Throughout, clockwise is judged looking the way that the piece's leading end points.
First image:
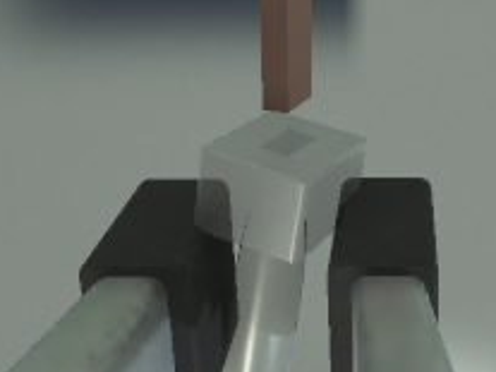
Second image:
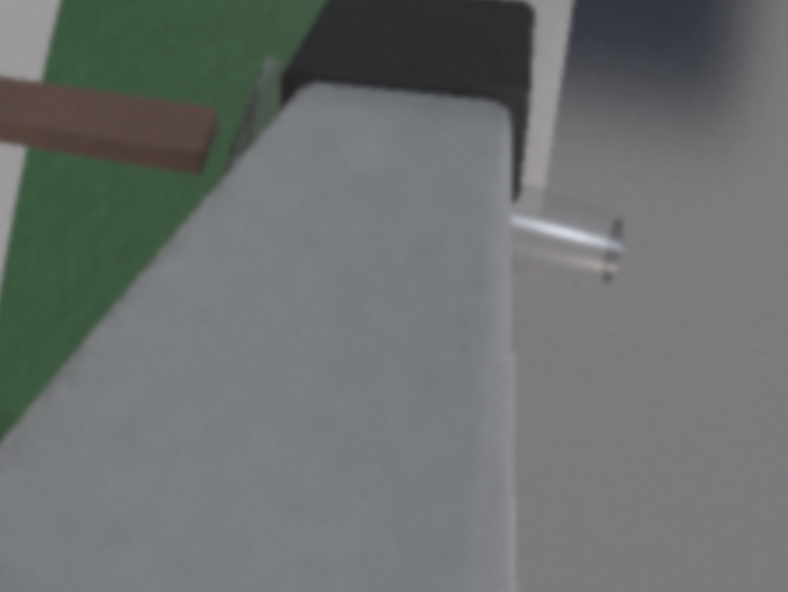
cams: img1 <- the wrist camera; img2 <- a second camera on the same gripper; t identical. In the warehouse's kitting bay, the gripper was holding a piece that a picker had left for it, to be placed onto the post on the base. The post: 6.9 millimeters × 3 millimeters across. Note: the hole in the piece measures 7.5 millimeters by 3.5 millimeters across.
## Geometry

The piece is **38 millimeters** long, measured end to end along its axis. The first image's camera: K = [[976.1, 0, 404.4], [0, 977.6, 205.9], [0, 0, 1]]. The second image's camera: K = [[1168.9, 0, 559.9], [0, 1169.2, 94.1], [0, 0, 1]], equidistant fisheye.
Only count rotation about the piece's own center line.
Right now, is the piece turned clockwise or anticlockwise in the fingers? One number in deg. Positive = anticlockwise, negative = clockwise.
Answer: 20.0
